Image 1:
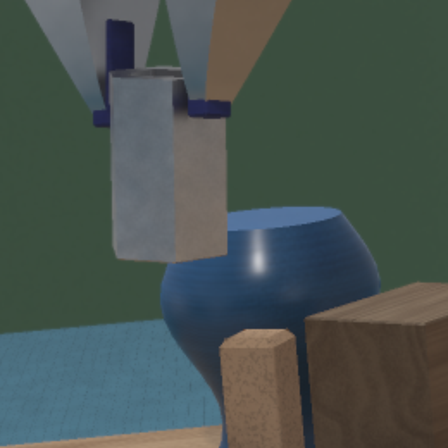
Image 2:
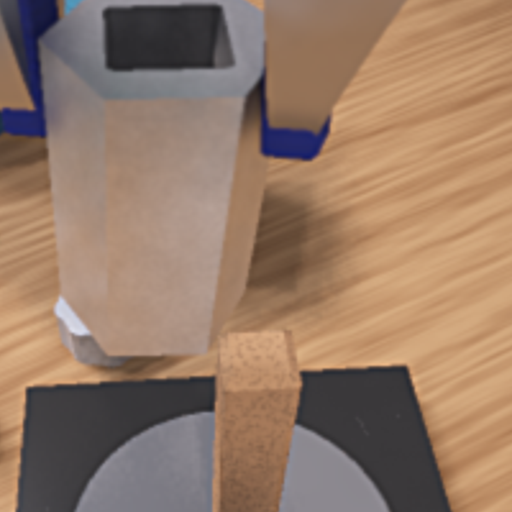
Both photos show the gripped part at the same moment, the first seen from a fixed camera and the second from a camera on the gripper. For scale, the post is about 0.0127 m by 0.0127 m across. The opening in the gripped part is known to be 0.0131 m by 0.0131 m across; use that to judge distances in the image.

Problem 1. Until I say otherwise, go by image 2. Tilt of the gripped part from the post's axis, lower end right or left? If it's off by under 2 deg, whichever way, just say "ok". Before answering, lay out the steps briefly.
Lower end at (152, 295)
30 mm back along its center line: (162, 108)
If it were straight, that would be at (140, 108)
The difference has a component of 22.4 px right
At about 8.8 px/mm, that's 22.4 / 8.8 = 2.5 mm
Its upper end leans asin(2.5 / 30) = 5° that way, so its lower end points left
=> Left
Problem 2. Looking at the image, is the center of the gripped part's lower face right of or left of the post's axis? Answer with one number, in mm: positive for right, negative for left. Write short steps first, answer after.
Lower end at (152, 295), post at (259, 353)
Gap along the axis ≈ 18.6 mm
Pushed straight on, it lands at (157, 375)
Its miss has a component of 100.7 px left
Scale that way ≈ 6.08 px/mm
Offset = 100.7 / 6.08 = 16.6 mm
=> -16.6
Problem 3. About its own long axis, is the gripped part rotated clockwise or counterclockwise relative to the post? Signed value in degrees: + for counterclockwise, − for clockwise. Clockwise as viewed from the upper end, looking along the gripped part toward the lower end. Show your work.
Across its lower end, its midline runs from (66, 297) to (238, 293)
Matched to the post, that would run from (66, 296) to (238, 295)
So it's rolled about 1° counterclockwise
=> 1
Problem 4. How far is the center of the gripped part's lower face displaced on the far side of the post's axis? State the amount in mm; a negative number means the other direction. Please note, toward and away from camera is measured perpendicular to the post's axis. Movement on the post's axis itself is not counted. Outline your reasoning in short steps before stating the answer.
Image 2: lower end at (152, 295), post at (259, 353)
Image 1: lower end at (169, 251), post at (256, 333)
Let g be the gap along the axis, d the offset away from image 2's camera, and s the offset to the right in image 2
s ≈ -16.6 mm
In image 2 it looks 7.0 mm out along the axis: 0.65 g + 0.76 d + 0.08 s = 7.0
In image 1 it looks 19.0 mm out along the axis: 0.98 g + 0.16 d - 0.09 s = 19.0
Solving: g = 18.7 mm, d = -5.0 mm
=> -5.0
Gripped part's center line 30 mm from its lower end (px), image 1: (167, 112)
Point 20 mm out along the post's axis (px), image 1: (248, 241)
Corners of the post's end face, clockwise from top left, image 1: (223, 338), (244, 328), (289, 328), (269, 338)
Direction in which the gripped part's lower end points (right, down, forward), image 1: [0.00, 0.99, 0.16]
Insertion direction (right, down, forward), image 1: [0.08, 0.99, 0.13]
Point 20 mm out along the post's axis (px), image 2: (268, 263)
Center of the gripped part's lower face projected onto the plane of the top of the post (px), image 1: (177, 337)
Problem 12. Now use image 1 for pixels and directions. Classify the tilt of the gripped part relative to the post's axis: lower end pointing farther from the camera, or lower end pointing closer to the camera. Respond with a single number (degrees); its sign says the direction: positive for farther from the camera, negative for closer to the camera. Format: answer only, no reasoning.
3
